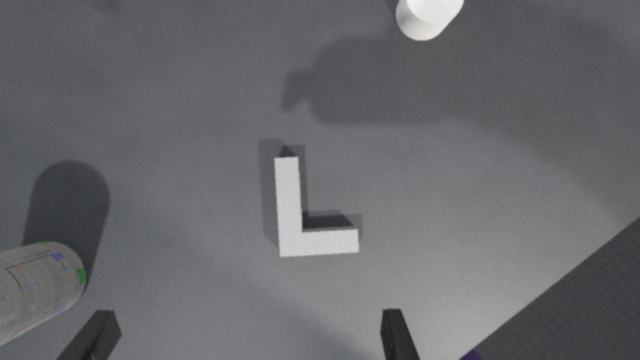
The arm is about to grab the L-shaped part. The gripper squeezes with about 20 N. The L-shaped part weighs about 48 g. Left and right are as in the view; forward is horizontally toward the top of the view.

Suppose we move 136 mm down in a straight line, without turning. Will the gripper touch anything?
No.
